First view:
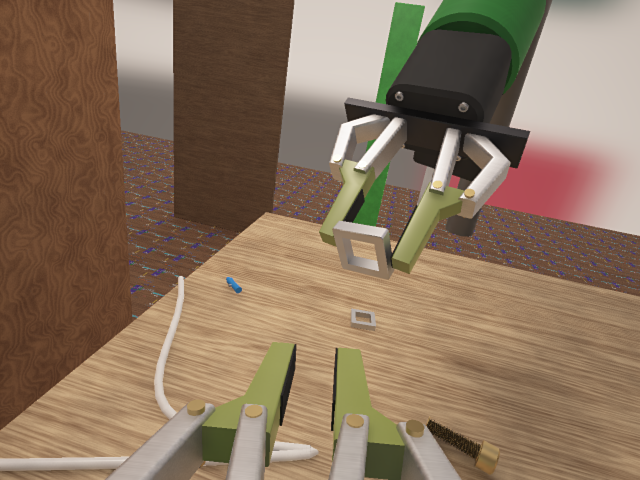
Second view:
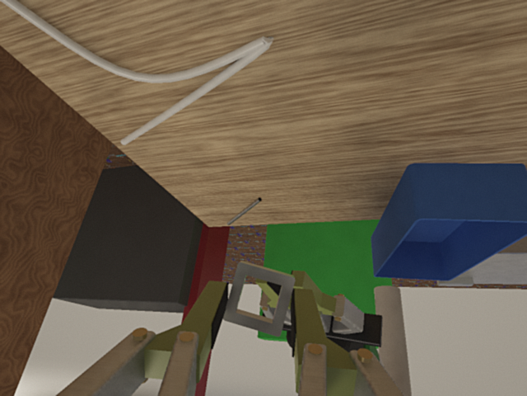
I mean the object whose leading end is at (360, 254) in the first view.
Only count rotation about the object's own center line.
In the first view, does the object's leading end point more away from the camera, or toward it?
toward

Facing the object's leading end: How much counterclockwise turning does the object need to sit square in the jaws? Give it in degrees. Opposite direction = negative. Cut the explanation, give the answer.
-11

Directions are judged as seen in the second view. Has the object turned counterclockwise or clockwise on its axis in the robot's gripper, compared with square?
clockwise

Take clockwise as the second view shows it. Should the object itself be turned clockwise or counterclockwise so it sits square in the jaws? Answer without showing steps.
counterclockwise
